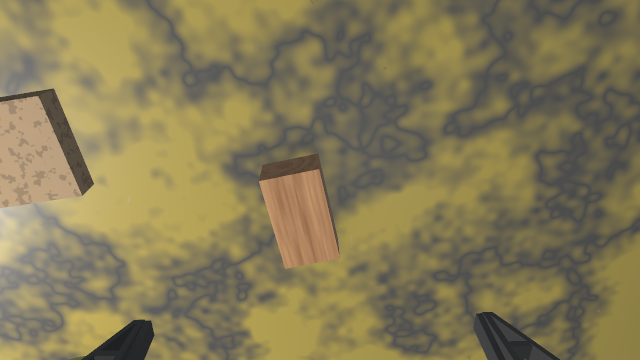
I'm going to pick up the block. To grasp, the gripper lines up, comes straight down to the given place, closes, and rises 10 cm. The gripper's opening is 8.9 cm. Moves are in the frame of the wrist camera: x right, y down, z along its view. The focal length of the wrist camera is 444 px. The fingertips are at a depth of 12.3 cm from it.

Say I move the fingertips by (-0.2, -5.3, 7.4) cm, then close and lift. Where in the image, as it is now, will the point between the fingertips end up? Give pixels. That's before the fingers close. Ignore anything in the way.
(313, 151)

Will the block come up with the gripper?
No.
